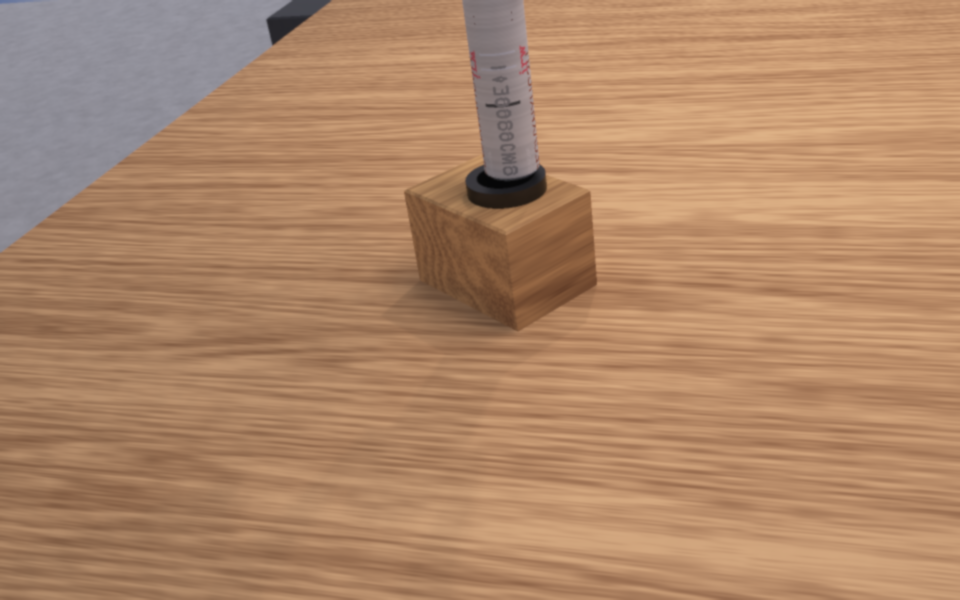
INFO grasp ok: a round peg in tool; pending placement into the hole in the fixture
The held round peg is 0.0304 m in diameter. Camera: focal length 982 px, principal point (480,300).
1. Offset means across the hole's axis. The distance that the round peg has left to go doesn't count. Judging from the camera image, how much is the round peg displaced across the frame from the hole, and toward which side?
4 mm toward the right
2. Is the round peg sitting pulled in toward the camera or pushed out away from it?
Pushed out away from the camera, 3 mm.
